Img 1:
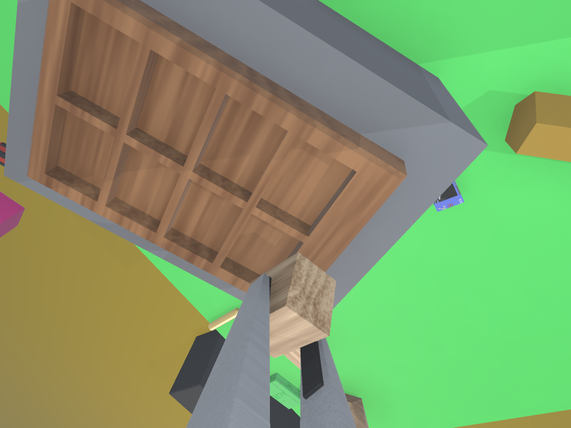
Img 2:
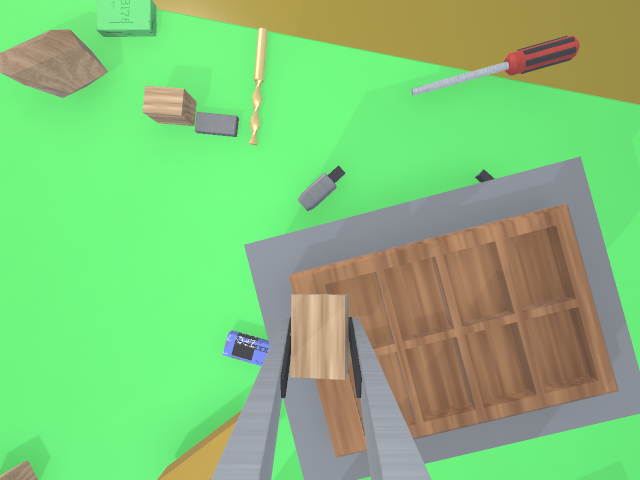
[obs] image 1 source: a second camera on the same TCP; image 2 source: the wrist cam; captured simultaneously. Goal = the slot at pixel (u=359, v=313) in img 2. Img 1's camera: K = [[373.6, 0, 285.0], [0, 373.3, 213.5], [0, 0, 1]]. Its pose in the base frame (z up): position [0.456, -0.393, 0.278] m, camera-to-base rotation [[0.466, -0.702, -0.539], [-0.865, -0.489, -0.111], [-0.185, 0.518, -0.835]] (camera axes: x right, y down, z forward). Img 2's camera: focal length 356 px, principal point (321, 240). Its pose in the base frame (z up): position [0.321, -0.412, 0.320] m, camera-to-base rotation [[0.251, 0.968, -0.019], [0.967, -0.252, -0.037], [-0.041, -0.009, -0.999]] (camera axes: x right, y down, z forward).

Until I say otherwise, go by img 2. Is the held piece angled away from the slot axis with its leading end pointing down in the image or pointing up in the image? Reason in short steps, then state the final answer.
Leading end at (326, 328)
20 mm back along its center line: (319, 334)
If it were straight, that would be at (324, 341)
The difference has a component of 6.6 px up in the image
At about 2.62 px/mm, that's 6.6 / 2.62 = 2.5 mm
Its rear end leans asin(2.5 / 20) = 7° that way, so its leading end points down in the image
So: Down
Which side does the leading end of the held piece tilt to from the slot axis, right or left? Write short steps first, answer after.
Leading end at (326, 328)
20 mm back along its center line: (319, 334)
If it were straight, that would be at (324, 341)
The difference has a component of 5.2 px left
At about 2.61 px/mm, that's 5.2 / 2.61 = 2.0 mm
Its rear end leans asin(2.0 / 20) = 6° that way, so its leading end points right
So: Right
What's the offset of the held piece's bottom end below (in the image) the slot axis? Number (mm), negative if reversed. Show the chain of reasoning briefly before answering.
Leading end at (326, 328), slot at (359, 313)
Gap along the axis ≈ 6.1 mm
Pushed straight in, it lands at (326, 325)
Its miss has a component of 12.1 px down in the image
Scale that way ≈ 2.2 px/mm
Offset = 12.1 / 2.2 = 5.5 mm
So: 5.5
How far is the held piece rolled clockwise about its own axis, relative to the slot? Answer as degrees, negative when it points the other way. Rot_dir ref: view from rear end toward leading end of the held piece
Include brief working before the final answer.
Across its leading end, its midline runs from (325, 364) to (326, 294)
Matched to the slot, that would run from (334, 363) to (317, 295)
So it's rolled about 15° clockwise
So: 15
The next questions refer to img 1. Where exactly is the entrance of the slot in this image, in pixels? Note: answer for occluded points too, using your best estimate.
(259, 255)
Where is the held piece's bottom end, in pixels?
(291, 281)
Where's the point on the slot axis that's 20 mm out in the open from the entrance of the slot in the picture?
(246, 288)
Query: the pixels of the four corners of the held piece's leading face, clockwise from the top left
(250, 281), (298, 251), (336, 280), (286, 306)
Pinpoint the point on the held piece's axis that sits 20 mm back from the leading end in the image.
(282, 323)
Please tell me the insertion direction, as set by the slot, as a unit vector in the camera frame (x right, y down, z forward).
[0.19, -0.52, 0.84]
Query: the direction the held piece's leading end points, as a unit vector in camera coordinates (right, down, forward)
[0.20, -0.65, 0.74]
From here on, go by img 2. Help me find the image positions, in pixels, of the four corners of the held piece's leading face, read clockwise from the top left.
(303, 293), (349, 294), (349, 365), (302, 363)
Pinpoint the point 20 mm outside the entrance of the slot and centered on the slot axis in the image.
(363, 323)
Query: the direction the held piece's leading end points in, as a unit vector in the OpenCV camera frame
[0.14, 0.13, 0.98]
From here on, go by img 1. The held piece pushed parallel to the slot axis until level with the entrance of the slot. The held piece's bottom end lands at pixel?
(294, 271)
